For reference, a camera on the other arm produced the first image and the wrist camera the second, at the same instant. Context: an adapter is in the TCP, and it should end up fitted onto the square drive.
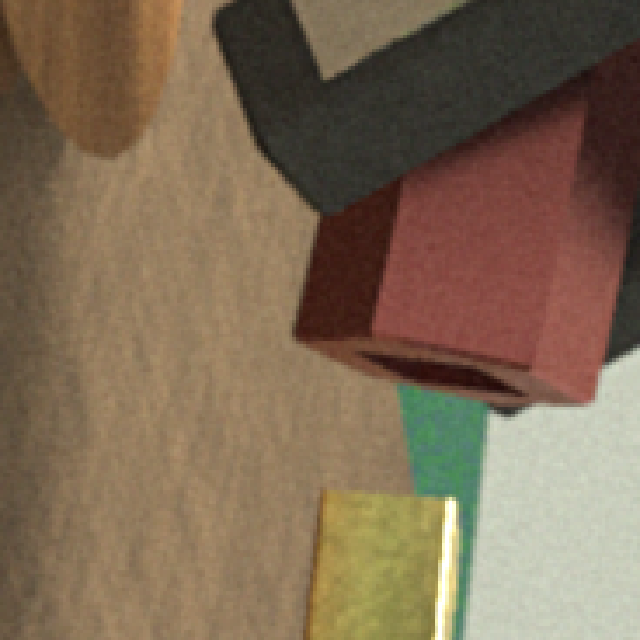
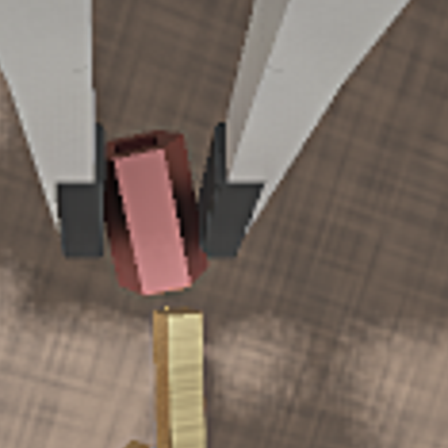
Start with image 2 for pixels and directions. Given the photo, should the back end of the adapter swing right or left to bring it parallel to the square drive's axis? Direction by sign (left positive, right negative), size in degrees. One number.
-9

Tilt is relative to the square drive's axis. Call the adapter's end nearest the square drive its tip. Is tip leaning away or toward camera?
away

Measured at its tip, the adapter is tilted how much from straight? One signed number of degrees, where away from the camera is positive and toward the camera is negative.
+13°

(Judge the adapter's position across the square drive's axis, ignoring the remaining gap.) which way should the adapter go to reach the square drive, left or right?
right

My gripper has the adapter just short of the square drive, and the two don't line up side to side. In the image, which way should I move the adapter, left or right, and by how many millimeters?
Right, 2 mm

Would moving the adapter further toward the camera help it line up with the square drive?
No

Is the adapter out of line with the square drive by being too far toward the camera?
Yes

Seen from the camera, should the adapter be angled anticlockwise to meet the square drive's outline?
Yes

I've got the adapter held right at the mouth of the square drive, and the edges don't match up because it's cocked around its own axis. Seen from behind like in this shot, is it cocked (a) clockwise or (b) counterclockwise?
a

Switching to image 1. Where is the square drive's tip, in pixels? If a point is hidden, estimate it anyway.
[391, 517]

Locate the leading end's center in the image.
[441, 374]

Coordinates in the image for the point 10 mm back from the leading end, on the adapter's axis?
[484, 173]

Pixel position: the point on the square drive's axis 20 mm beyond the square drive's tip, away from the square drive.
[428, 151]

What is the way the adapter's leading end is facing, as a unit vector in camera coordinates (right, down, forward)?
[-0.21, 0.96, -0.17]

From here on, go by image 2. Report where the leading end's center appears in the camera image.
[163, 277]

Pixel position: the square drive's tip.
[176, 311]

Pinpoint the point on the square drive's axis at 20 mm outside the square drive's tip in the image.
[173, 189]

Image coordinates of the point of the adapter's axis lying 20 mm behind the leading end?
[138, 157]

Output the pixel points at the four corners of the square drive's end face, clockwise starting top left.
[151, 310], [185, 306], [203, 312], [167, 316]

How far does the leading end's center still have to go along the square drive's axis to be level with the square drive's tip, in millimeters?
6 mm

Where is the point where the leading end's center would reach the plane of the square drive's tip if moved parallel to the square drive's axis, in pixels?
[165, 315]

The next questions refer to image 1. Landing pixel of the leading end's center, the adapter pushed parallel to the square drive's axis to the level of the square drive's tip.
[429, 498]

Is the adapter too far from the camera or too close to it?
Too close to the camera, by 3 mm.
